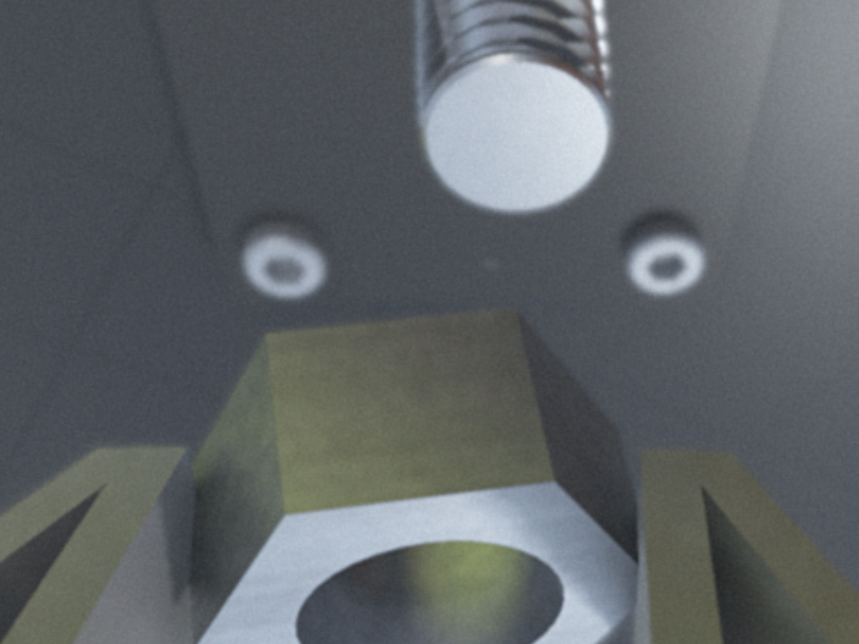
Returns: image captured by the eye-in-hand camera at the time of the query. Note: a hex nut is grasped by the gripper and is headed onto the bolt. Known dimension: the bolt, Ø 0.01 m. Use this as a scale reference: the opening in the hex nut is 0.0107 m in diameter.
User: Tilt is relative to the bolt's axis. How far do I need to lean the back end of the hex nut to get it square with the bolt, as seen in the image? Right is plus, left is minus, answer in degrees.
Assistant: -7°
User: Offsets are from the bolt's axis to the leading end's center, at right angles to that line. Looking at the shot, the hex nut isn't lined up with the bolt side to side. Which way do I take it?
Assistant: Right
